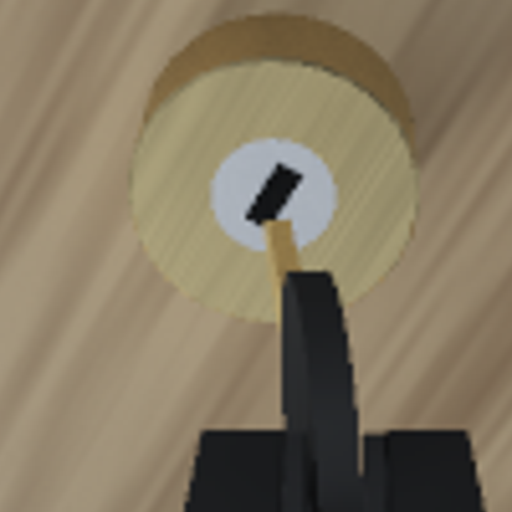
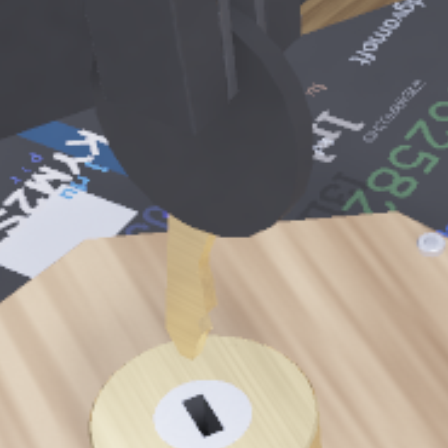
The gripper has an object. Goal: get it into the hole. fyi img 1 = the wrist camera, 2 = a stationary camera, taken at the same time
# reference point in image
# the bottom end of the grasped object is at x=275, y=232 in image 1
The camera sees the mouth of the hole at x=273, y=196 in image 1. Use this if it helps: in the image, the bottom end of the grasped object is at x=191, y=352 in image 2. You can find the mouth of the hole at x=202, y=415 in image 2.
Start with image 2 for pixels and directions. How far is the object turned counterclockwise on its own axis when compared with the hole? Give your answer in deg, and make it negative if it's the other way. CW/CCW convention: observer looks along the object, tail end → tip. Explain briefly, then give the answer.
Across its tip, its midline runs from x=184, y=349 to x=197, y=356
Matched to the hole, that would run from x=187, y=347 to x=194, y=357
So it's rolled about 30° counterclockwise
Final answer: +30
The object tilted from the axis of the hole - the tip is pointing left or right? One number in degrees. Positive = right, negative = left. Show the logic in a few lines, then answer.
Tip at x=191, y=352
30 mm back along its center line: x=199, y=144
If it were straight, that would be at x=161, y=155
The difference has a component of 38.9 px right
At about 9.28 px/mm, that's 38.9 / 9.28 = 4.2 mm
Its tail end leans asin(4.2 / 30) = 8° that way, so its tip points left
Final answer: -8
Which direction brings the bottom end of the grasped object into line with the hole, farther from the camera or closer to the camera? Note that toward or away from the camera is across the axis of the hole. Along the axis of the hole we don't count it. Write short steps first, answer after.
Image 2: tip at x=191, y=352, hole at x=202, y=415
Image 1: tip at x=275, y=232, hole at x=273, y=196
Let g be the gap along the axis, d the offset away from image 2's camera, and s the offset to the right in image 2
s ≈ -0.3 mm
In image 2 it looks 7.7 mm out along the axis: 0.69 g + 0.73 d = 7.7
In image 1 it looks 3.3 mm out along the axis: 0.42 g - 0.67 d + 0.62 s = 3.3
Solving: g = 10.0 mm, d = 1.1 mm
Final answer: closer
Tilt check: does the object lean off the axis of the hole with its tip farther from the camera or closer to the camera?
closer
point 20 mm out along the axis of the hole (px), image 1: x=266, y=291
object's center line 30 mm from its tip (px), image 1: x=313, y=423
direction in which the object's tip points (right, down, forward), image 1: [-0.13, -0.51, 0.85]
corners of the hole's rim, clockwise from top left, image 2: x=181, y=401, x=202, y=393, x=225, y=429, x=203, y=438
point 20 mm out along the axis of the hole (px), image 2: x=185, y=297
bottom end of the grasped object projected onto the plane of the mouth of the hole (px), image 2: x=199, y=410
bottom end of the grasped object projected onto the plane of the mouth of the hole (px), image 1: x=279, y=187
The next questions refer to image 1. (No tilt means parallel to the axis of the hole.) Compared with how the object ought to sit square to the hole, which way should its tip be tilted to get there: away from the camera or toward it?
Away from the camera
